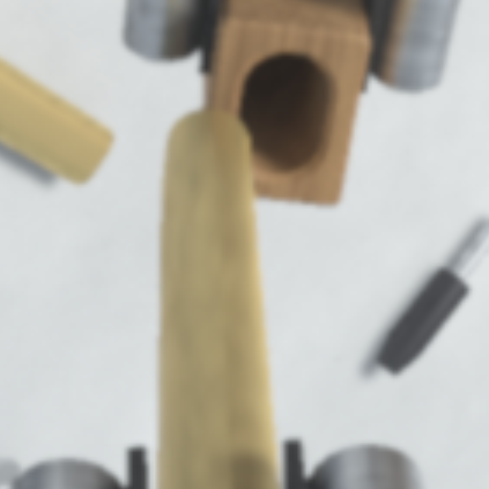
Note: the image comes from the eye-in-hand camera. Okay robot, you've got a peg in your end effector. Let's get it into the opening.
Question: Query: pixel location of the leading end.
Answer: (205, 167)
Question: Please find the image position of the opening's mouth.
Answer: (282, 117)
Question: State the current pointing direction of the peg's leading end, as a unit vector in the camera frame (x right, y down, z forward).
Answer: [-0.07, -0.45, 0.89]
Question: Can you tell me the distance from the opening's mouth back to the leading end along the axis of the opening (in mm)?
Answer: 3.8
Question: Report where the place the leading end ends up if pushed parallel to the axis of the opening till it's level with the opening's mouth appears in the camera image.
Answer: (205, 147)
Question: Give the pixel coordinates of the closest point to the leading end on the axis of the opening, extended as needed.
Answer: (283, 137)
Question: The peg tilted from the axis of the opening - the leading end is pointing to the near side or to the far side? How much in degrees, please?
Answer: 1.3° to the far side
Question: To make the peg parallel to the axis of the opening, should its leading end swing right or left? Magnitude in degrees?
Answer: 2.1° right
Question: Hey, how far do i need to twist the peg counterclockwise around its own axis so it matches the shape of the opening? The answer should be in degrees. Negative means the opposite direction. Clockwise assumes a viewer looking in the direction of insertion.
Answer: 0.0
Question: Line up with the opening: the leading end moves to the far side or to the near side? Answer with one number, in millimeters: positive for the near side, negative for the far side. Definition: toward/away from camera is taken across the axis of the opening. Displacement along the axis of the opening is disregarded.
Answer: 3.1
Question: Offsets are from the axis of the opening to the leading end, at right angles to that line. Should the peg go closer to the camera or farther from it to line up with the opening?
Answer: Closer
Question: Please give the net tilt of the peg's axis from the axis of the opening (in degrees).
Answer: 2.4
